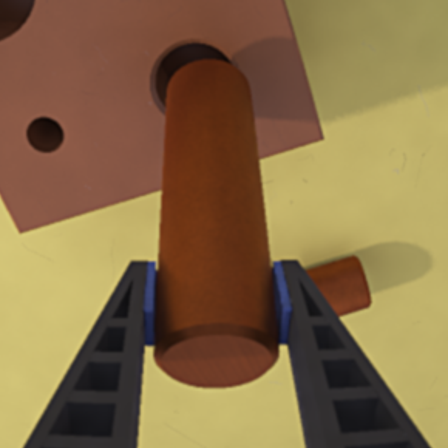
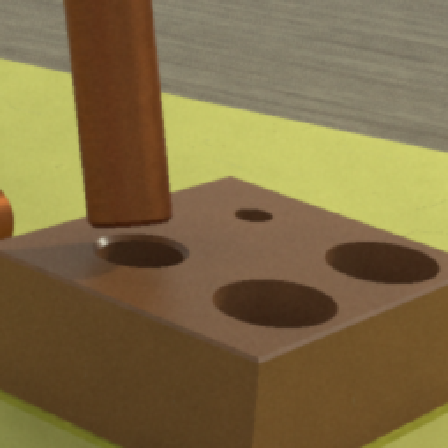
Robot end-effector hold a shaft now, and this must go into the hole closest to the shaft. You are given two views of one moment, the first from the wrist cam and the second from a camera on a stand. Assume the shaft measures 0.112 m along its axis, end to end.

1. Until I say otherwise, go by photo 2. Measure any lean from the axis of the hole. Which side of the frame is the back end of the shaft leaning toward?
Left
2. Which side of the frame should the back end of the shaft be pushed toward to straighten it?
Right
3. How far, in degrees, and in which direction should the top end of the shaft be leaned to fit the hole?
8° to the right
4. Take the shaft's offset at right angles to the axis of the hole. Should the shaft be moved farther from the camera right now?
Yes
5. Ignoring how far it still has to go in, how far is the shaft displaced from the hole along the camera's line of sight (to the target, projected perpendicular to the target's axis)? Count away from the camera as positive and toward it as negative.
-2.3 mm
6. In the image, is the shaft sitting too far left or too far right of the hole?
Left
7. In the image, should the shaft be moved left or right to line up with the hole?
Right
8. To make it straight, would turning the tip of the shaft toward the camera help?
No
